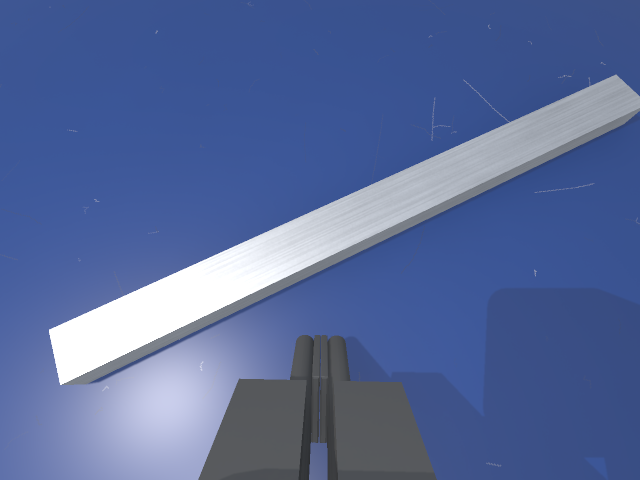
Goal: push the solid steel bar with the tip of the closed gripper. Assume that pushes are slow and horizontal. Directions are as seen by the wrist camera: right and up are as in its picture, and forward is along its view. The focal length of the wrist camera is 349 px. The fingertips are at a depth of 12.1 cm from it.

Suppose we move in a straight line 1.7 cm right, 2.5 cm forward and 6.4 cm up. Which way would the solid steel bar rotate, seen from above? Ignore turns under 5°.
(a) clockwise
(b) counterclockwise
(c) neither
a
